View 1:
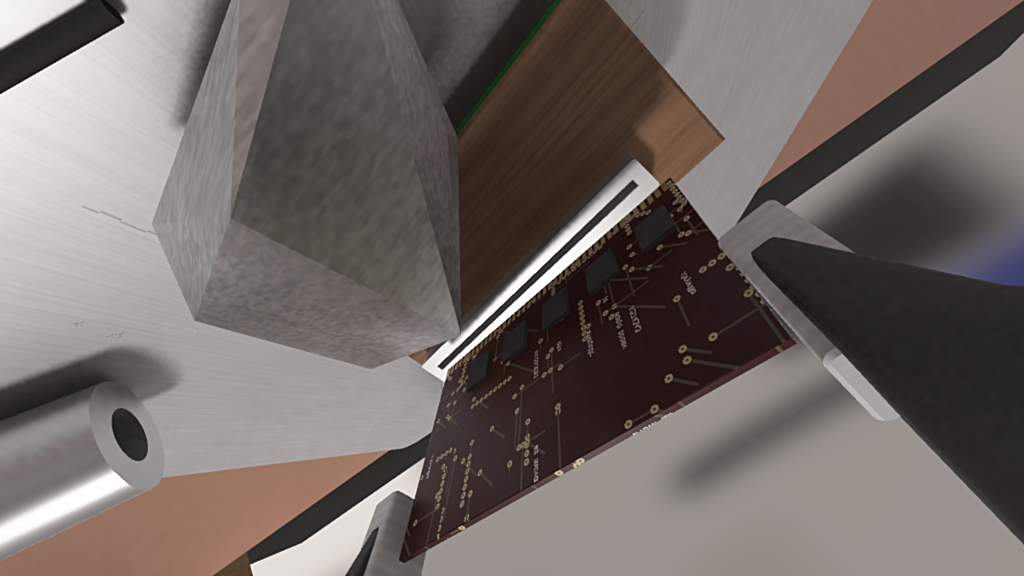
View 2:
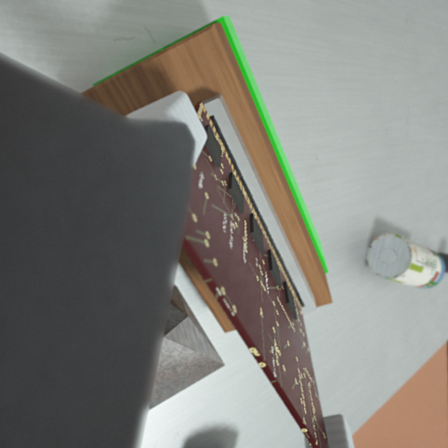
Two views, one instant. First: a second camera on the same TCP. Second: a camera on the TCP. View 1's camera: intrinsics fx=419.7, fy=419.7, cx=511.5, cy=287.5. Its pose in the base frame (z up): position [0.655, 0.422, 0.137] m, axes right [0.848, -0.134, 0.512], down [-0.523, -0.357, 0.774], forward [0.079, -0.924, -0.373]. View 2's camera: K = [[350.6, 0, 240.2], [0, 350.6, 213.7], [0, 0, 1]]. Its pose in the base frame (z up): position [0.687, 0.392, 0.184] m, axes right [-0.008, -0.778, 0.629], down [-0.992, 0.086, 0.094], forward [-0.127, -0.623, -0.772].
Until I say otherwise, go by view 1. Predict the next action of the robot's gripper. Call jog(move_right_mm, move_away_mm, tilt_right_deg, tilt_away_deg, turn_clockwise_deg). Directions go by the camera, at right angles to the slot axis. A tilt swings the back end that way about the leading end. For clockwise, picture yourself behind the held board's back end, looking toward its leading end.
jog(-5.2, 4.5, 0, -3, -1)
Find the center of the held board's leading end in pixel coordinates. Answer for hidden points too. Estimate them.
(542,290)
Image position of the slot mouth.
(523,288)
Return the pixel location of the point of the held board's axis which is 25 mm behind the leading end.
(542,354)
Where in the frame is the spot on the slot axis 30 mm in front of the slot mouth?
(520,354)
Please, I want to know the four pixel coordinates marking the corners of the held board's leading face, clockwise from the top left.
(451,365), (662,183), (667,187), (455,368)
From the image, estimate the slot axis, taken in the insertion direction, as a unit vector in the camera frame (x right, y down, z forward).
[0.05, -0.51, 0.86]
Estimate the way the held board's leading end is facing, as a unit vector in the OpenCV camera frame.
[0.06, -0.55, 0.83]
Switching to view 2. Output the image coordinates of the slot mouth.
(262,225)
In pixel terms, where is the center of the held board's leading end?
(257,221)
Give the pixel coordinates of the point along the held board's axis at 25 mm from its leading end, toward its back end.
(261,272)
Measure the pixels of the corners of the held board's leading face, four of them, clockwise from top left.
(199,109), (204,106), (299,302), (295,303)
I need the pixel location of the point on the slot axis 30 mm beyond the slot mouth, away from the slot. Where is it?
(263,281)
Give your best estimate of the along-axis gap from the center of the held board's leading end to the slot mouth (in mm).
8.5
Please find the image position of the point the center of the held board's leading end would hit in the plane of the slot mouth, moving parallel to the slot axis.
(257,209)
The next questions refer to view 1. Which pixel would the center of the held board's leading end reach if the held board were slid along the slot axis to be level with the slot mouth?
(542,275)
